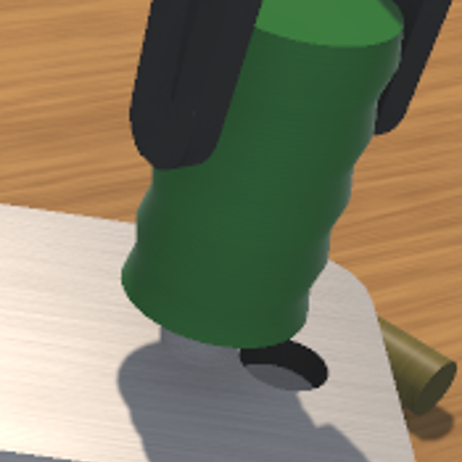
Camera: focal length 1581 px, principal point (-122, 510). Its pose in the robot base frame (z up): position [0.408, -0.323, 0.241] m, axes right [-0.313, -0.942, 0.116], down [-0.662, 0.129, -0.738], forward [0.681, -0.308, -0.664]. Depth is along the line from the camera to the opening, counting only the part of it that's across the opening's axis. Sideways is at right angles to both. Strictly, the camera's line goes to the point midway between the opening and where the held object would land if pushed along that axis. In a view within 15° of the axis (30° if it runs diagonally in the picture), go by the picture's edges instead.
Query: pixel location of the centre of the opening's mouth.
(283, 363)
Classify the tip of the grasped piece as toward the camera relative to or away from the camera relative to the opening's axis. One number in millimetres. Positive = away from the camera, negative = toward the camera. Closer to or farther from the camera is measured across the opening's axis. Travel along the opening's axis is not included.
-5.3
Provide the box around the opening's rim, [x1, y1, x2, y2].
[239, 336, 328, 391]
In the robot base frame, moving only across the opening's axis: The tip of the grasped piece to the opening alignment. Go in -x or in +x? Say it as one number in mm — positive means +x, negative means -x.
-2.6
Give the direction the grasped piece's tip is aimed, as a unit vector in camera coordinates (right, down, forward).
[-0.12, 0.74, 0.66]
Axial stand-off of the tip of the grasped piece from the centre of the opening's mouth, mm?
2.6 mm
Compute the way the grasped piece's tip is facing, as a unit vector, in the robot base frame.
[0.00, 0.00, -1.00]
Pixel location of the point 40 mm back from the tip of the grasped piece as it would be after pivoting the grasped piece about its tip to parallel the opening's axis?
(291, 40)
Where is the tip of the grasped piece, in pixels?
(197, 343)
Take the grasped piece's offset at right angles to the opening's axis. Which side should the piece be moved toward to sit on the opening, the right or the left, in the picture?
right
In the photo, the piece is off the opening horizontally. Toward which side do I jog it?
The right side
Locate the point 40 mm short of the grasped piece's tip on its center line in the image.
(291, 40)
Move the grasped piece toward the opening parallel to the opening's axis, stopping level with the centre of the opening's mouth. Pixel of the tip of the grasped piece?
(192, 360)
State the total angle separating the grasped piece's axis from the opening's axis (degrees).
0°
